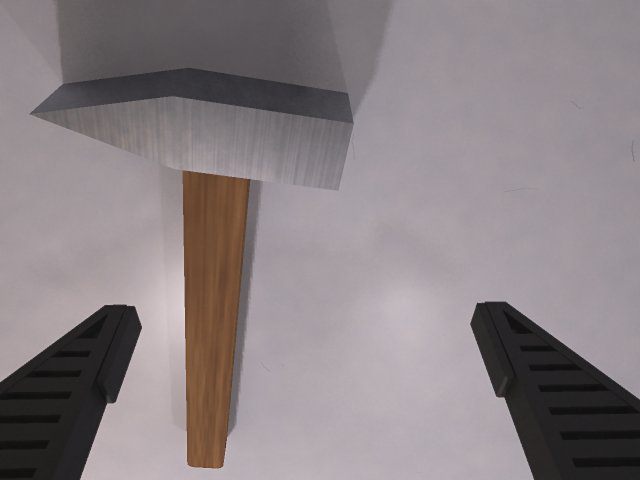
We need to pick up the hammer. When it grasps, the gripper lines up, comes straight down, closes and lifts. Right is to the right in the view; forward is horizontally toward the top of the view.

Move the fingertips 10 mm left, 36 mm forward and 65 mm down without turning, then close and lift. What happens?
The fingers miss it, and close on air.
